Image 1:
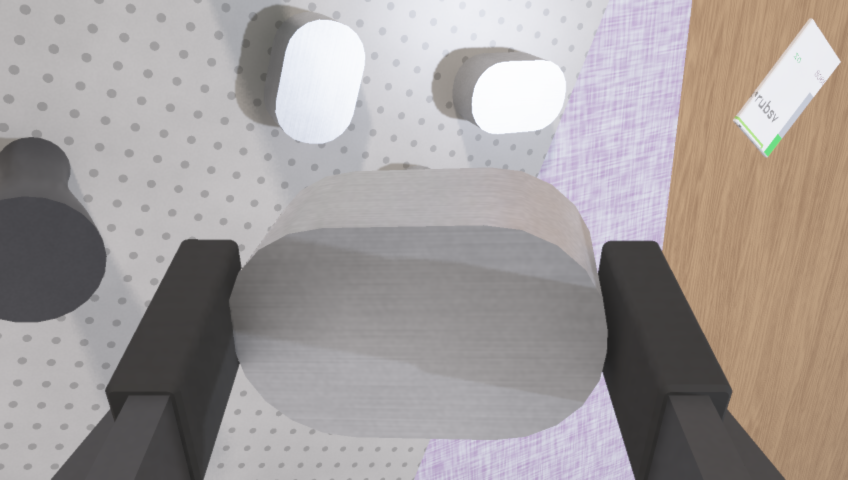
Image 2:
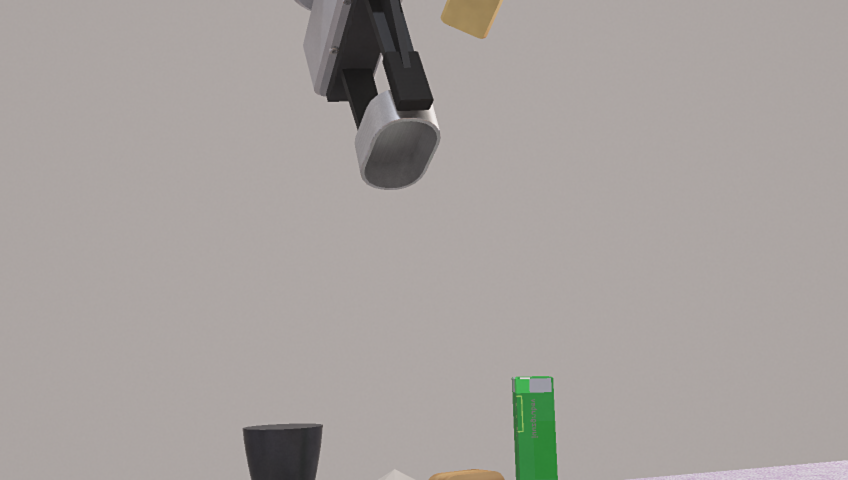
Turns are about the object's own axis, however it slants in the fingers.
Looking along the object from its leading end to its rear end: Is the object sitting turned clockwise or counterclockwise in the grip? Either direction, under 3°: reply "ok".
clockwise

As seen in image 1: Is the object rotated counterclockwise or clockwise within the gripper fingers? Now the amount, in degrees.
5° counterclockwise

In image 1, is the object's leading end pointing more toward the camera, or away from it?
away

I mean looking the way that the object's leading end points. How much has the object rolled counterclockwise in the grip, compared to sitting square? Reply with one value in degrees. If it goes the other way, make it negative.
5

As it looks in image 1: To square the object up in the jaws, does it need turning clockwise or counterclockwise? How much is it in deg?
5° clockwise
